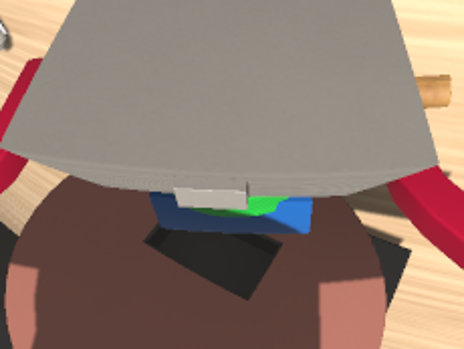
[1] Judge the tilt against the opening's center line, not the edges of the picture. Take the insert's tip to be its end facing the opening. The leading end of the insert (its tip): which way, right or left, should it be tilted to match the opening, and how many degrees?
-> Left, 2.0°
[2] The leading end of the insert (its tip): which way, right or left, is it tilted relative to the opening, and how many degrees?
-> Right, 2.0°
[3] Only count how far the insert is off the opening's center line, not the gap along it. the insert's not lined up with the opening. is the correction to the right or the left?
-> to the left
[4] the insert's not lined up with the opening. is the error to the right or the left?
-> to the right
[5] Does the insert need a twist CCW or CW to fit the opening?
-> It needs a 27.0° twist CW.
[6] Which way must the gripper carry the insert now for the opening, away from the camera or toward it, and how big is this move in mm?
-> Away from the camera, 1.9 mm.
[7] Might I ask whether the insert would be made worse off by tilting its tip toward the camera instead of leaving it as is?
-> Yes
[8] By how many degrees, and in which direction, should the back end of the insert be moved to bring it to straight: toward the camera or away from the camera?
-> 4.2°, toward the camera
